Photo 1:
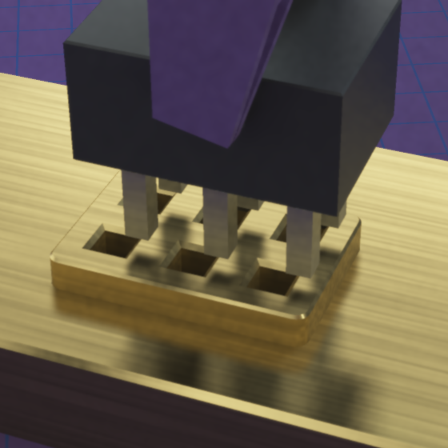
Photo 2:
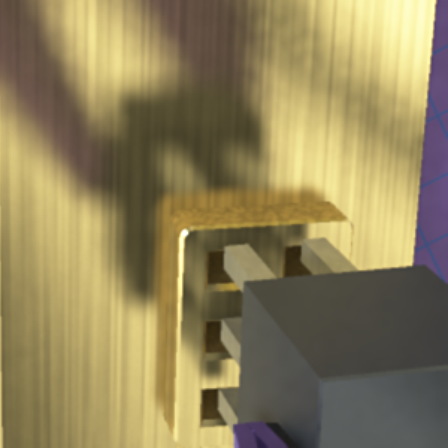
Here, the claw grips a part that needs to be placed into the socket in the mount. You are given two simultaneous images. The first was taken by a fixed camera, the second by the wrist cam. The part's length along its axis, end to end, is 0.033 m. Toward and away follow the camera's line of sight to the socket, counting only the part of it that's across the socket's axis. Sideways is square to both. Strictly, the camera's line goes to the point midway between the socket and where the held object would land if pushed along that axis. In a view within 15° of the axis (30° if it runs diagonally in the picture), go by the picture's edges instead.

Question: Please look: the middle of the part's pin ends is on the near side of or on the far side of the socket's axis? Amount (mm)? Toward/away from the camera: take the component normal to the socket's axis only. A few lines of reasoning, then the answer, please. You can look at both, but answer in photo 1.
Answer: Photo 1: leading end at (236, 224), socket at (207, 235)
Photo 2: leading end at (271, 324), socket at (262, 337)
Let g be the gap along the axis, d the offset away from photo 1's camera, and s the offset to the right in photo 1
s ≈ 4.1 mm
In photo 1 it looks 1.5 mm out along the axis: 0.82 g + 0.57 d - 0.01 s = 1.5
In photo 2 it looks 2.1 mm across the axis (right is positive): -0.98 d + 0.19 s = 2.1
Solving: g = 2.8 mm, d = -1.3 mm
Answer: 1.3 mm to the near side
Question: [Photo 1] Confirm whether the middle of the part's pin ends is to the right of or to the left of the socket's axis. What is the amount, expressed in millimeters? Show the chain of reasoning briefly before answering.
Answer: Leading end at (236, 224), socket at (207, 235)
Gap along the axis ≈ 2.8 mm
Pushed straight in, it lands at (236, 241)
Its miss has a component of 28.5 px right
Scale that way ≈ 6.98 px/mm
Offset = 28.5 / 6.98 = 4.1 mm
Answer: 4.1 mm right
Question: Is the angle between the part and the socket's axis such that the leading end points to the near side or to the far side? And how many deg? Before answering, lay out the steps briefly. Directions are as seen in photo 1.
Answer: If it were straight, the part would be seen about 56° from end-on
It's seen about 53° from end-on
Its tail end leans 56 - 53 = 3° to the near side, so its leading end points to the far side
Answer: 3° to the far side
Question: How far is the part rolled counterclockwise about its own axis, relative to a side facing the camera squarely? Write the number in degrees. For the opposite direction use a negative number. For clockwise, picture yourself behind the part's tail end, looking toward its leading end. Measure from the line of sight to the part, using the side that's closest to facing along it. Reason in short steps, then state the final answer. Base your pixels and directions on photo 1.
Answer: Across its leading end, its midline runs from (147, 204) to (328, 245)
Square to the camera, that would run from (139, 225) to (333, 224)
So it's rolled about 21° clockwise
Answer: -21
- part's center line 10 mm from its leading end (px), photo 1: (235, 166)
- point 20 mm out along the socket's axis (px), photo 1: (207, 114)
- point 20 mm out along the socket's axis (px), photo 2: (330, 437)
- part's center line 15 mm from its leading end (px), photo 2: (327, 396)
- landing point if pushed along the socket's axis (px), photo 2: (262, 312)
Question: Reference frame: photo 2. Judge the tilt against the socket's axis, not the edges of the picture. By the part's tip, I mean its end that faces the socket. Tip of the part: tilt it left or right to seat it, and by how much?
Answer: Right by 2°
